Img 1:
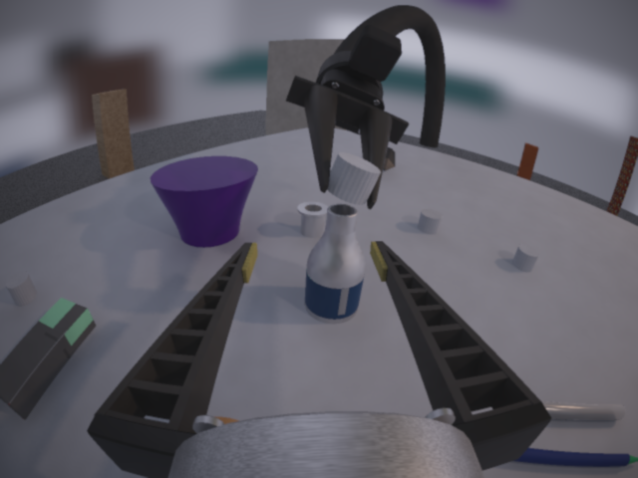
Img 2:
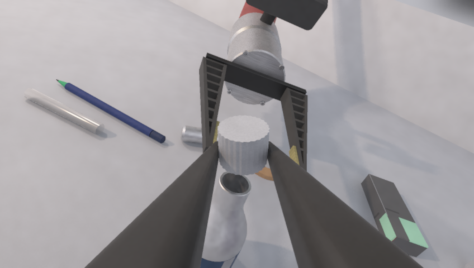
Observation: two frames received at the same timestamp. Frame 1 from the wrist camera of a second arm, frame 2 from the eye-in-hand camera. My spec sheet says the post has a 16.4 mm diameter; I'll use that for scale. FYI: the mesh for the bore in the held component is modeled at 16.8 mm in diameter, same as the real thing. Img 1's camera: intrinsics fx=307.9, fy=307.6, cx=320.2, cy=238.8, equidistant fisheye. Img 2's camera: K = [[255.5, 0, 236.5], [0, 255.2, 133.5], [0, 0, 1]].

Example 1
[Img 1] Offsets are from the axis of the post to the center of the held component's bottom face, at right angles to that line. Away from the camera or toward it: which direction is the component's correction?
Away from the camera.
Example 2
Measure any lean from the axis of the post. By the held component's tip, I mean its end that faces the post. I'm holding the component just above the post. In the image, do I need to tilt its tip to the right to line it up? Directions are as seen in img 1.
Yes
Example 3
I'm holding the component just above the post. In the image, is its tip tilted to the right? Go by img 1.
No
